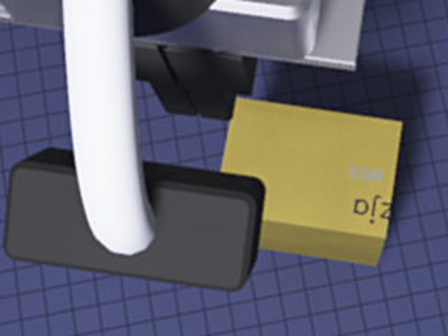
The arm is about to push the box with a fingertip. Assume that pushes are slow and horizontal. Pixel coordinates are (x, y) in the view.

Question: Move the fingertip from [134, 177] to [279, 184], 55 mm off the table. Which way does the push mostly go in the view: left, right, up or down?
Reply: right

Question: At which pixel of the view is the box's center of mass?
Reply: [311, 188]

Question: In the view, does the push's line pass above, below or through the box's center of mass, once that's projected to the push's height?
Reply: Through it

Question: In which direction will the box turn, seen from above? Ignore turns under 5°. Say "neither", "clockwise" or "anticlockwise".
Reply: neither
